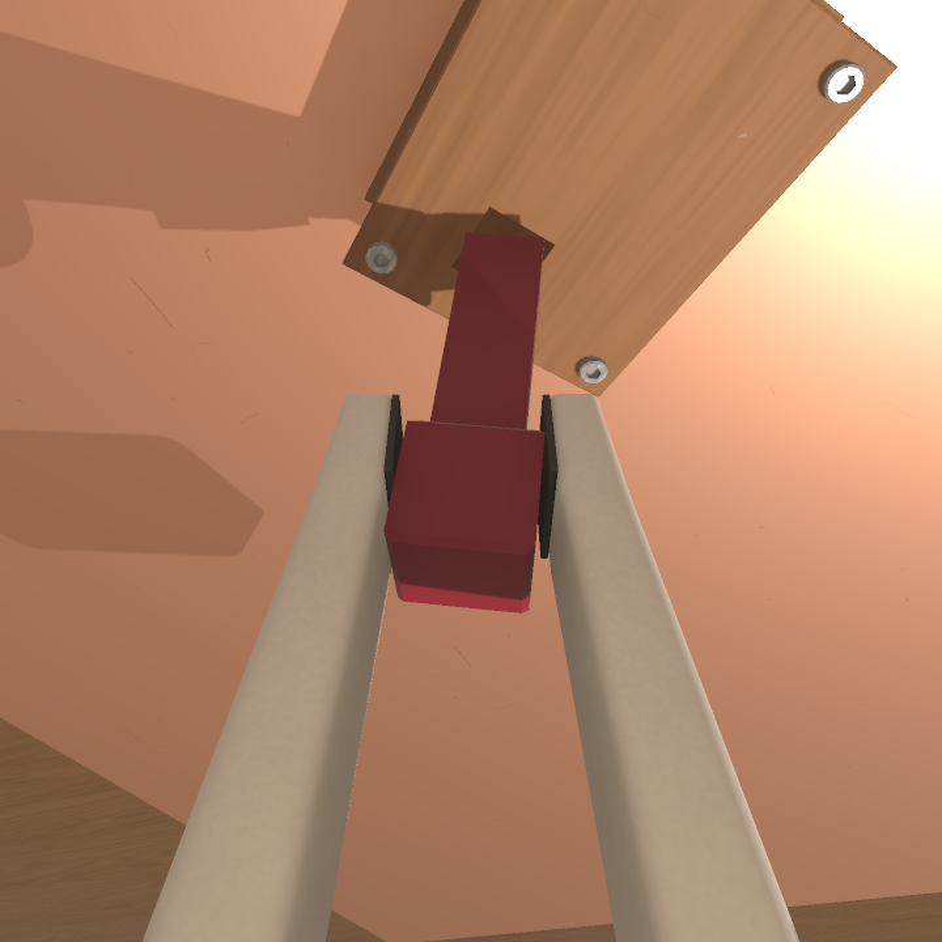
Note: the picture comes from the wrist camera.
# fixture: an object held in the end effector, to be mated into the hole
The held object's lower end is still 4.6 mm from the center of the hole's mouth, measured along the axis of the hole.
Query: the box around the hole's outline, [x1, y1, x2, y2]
[451, 206, 555, 301]

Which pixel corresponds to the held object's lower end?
(504, 265)

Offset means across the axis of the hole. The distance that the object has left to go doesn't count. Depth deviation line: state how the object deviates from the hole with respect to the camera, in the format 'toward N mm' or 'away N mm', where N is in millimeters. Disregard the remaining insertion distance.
toward 0.8 mm

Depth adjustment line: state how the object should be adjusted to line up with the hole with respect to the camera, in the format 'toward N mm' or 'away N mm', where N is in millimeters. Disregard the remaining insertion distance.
away 0.8 mm

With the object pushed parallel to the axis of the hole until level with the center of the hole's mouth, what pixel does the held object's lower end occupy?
(504, 252)

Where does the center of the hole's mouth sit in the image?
(502, 256)

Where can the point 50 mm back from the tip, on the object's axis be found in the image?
(469, 510)

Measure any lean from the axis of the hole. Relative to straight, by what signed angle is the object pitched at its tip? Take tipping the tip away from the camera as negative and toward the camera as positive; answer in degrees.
+11°

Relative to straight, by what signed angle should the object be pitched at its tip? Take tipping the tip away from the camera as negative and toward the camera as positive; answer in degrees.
-11°

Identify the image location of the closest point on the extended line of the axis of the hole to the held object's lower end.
(502, 269)

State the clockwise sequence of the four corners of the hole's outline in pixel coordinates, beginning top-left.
(489, 206), (555, 244), (514, 301), (451, 267)

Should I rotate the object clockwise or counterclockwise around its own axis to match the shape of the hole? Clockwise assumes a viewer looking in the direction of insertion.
Clockwise

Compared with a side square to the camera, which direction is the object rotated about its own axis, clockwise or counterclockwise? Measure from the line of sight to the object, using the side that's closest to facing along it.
Counterclockwise

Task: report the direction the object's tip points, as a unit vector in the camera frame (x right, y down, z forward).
[0.12, -0.81, 0.57]
